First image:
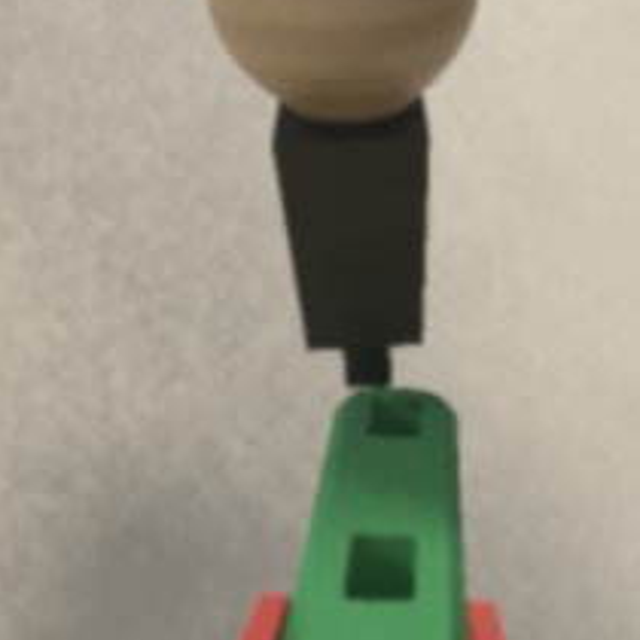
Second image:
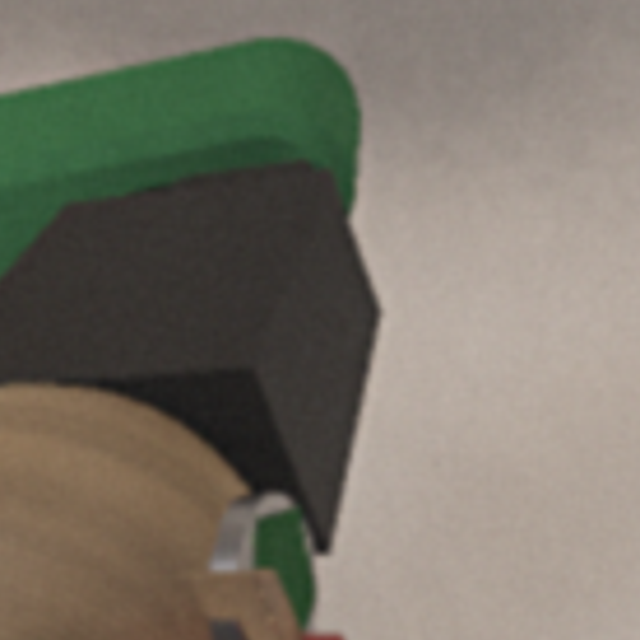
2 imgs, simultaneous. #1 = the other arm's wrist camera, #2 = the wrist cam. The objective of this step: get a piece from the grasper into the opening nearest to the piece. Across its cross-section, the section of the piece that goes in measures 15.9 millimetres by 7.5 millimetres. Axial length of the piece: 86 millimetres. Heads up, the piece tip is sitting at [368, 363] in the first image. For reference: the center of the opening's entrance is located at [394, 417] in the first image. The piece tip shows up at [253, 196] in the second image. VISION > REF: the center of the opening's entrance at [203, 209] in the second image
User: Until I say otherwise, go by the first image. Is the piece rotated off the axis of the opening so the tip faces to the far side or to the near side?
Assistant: far side

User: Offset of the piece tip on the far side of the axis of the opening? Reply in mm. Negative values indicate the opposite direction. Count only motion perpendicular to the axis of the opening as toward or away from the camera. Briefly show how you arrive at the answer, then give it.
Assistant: The first image: tip at [368, 363], opening at [394, 417]
The second image: tip at [253, 196], opening at [203, 209]
Let g be the gap along the axis, d the offset away from the first image's camera, and s the offset to the right in the first image
s ≈ -4.3 mm
In the first image it looks 8.3 mm out along the axis: 0.94 g + 0.35 d = 8.3
In the second image it looks 4.8 mm across the axis (right is positive): 0.89 d + 0.46 s = 4.8
Solving: g = 6.0 mm, d = 7.6 mm
Answer: 7.6
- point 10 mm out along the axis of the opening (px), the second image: [192, 267]
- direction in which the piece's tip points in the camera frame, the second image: [0.34, -0.62, 0.71]
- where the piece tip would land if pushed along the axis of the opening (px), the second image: [258, 162]
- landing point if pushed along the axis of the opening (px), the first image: [367, 399]

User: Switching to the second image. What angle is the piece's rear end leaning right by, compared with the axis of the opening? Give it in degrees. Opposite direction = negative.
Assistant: -12

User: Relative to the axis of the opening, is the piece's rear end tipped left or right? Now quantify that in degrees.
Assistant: 12° left
